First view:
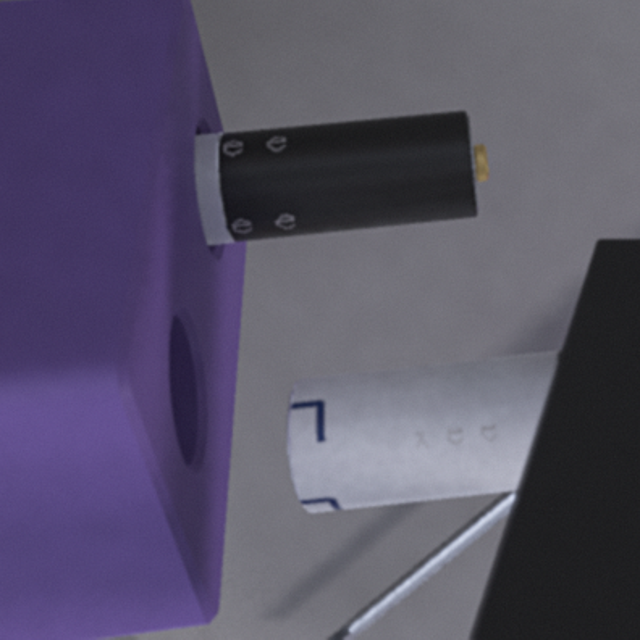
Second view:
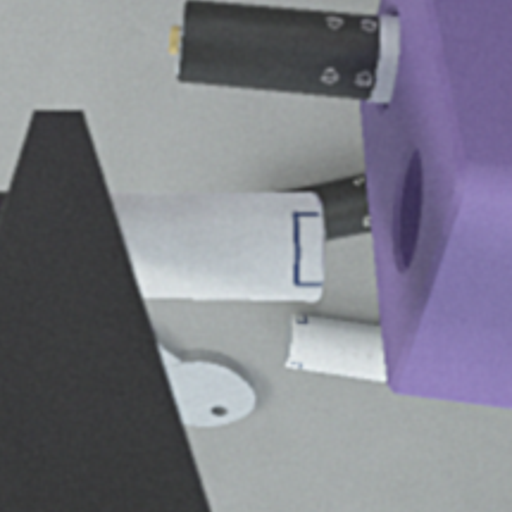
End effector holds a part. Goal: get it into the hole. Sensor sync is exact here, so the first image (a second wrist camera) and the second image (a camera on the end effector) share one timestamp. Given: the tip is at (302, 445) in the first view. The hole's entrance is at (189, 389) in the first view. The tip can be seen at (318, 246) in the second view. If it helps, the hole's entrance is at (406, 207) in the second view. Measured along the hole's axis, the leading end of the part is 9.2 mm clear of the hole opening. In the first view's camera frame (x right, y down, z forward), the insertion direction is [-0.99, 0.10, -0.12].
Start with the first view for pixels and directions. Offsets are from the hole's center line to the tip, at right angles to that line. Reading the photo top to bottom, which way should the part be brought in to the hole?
Toward the top
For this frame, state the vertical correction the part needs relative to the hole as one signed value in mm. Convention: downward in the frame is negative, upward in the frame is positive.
+5.5 mm
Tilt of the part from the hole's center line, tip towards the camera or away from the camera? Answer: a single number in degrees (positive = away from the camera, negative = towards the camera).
6
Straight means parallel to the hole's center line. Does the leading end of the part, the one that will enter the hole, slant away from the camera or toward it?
away
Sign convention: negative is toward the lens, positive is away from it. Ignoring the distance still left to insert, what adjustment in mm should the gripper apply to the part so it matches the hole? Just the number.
4.5
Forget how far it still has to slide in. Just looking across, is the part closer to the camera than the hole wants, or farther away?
closer
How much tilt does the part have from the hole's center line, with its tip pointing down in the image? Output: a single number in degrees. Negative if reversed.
-1
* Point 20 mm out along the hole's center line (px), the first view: (435, 361)
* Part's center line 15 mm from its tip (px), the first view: (492, 424)
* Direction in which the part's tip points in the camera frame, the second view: [0.99, 0.00, -0.11]
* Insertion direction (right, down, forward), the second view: [0.99, 0.10, -0.12]
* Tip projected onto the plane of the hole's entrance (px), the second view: (413, 257)
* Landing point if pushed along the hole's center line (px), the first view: (182, 460)
